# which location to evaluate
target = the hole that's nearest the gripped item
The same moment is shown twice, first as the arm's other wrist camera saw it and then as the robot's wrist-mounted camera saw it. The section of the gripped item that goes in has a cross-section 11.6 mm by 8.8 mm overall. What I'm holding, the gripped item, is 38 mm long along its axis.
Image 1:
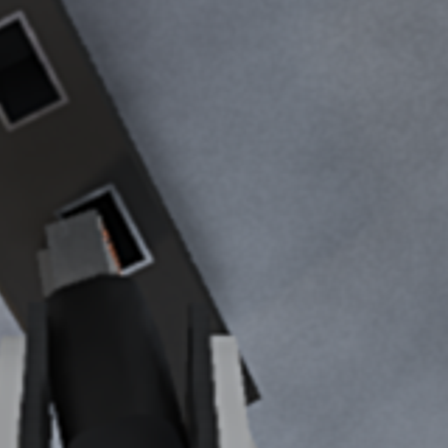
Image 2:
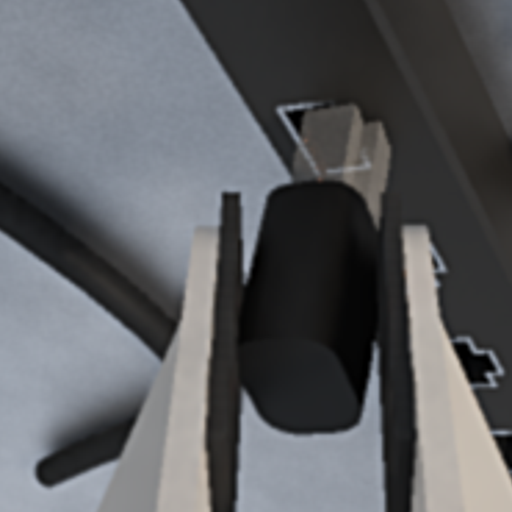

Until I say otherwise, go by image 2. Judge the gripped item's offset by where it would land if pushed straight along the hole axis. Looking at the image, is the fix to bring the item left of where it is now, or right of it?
The fix is to bring it left.
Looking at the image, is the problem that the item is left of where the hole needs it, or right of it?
It's right of it.
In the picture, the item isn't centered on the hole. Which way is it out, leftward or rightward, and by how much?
Rightward, 2 mm
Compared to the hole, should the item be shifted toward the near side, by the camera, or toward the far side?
Toward the far side, 2 mm.
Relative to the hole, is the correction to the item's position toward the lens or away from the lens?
Away from the lens
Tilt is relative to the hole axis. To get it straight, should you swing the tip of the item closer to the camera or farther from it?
closer
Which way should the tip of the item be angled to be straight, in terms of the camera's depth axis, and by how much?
Toward the camera, 6°
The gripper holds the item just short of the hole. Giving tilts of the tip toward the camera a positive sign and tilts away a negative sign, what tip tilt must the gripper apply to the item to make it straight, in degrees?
+6°
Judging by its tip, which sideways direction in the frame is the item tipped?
Left
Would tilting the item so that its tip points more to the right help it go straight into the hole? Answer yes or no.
yes
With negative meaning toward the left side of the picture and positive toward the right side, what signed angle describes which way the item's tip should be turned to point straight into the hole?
+3°
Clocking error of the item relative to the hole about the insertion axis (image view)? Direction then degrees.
CW 5 deg
